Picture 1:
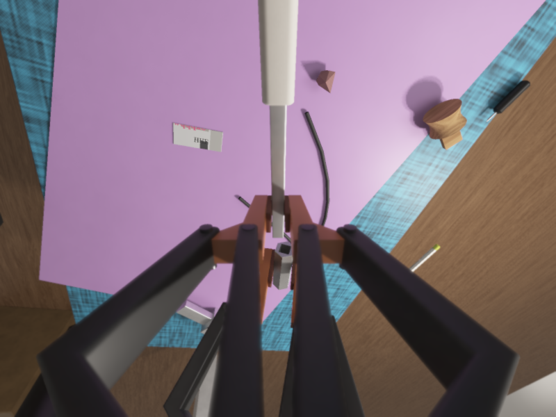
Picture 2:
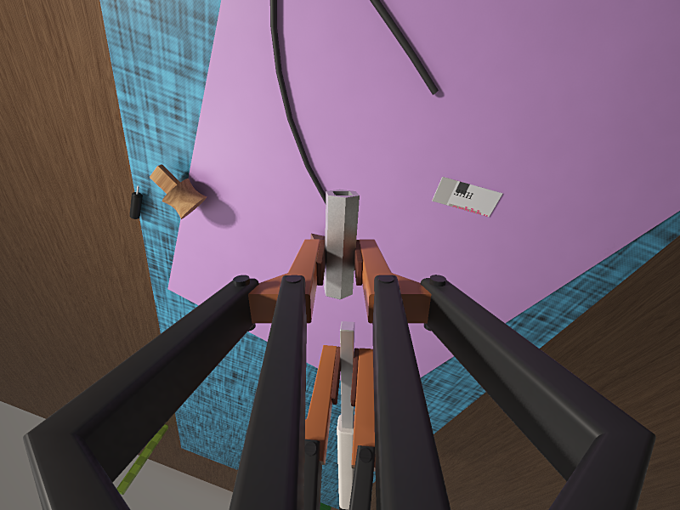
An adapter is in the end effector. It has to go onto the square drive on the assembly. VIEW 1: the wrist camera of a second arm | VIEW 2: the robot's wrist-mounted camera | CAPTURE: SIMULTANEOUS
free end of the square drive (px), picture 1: (277, 234)
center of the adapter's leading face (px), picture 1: (285, 249)
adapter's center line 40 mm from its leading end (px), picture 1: (281, 280)
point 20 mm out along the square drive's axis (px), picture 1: (277, 255)
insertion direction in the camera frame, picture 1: [0.00, -0.75, -0.66]
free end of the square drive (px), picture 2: (347, 325)
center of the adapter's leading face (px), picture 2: (338, 291)
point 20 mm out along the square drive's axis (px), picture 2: (347, 289)
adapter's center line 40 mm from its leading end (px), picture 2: (342, 201)
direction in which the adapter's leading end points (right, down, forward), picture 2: [-0.04, 0.90, 0.42]
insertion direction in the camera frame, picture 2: [0.01, 0.88, 0.48]
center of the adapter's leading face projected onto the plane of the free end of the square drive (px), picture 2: (338, 321)
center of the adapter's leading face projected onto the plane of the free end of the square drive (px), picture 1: (285, 230)
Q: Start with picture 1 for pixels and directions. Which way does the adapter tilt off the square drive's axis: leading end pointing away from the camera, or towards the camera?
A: towards
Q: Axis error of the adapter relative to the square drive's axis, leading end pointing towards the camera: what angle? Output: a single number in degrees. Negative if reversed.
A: +4
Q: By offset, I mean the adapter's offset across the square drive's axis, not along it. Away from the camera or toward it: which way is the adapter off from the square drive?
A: away
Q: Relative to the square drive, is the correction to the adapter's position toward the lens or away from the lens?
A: Toward the lens
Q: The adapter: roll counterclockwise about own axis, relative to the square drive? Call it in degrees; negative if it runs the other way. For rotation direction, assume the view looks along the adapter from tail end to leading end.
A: +16
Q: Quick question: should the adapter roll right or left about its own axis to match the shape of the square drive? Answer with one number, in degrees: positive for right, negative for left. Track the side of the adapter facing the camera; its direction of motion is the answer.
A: +16
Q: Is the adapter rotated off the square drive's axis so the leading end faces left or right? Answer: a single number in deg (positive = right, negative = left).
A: +3
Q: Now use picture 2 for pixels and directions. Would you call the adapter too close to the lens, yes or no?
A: No
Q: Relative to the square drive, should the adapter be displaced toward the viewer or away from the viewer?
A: Toward the viewer
